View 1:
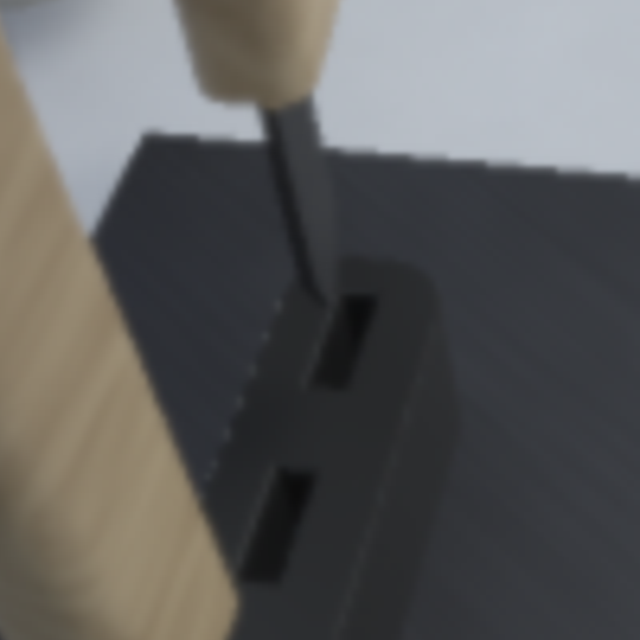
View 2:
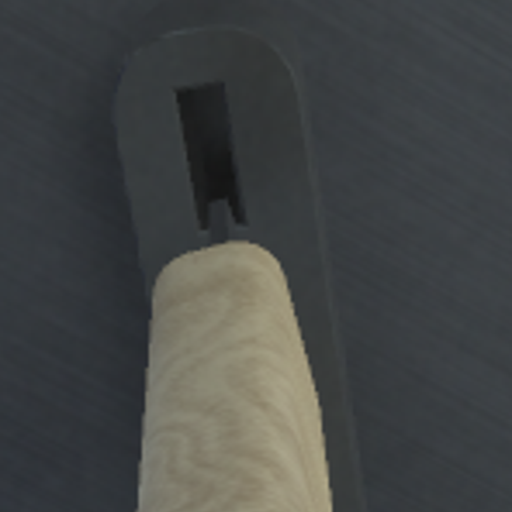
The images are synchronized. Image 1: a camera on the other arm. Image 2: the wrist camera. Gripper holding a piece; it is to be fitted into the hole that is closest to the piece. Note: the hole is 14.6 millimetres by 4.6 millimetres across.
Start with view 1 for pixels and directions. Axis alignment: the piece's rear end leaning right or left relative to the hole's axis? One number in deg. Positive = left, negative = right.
-1

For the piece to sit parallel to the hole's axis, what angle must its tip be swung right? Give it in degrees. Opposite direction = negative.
+1

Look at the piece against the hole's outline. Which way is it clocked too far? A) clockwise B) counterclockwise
B

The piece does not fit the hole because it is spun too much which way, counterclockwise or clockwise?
counterclockwise

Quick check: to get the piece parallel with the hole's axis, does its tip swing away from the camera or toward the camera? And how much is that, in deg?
2 degrees toward

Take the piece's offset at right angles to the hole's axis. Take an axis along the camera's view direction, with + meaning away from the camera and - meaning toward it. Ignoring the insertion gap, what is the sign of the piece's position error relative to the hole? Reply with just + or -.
-

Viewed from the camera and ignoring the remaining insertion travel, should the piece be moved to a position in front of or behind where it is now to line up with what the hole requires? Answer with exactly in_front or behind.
behind
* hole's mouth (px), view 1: (342, 337)
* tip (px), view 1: (329, 292)
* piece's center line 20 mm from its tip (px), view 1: (299, 162)
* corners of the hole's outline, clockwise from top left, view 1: (340, 290), (378, 293), (345, 387), (305, 383)
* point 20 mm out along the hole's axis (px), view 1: (311, 218)
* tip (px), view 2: (233, 235)
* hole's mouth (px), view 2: (209, 160)
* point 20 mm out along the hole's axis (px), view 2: (201, 209)
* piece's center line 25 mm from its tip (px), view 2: (236, 313)
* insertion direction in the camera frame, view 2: [0.00, -0.49, 0.87]
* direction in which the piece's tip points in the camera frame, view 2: [-0.04, -0.50, 0.86]
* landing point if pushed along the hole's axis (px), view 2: (236, 201)
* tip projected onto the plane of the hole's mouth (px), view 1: (349, 369)
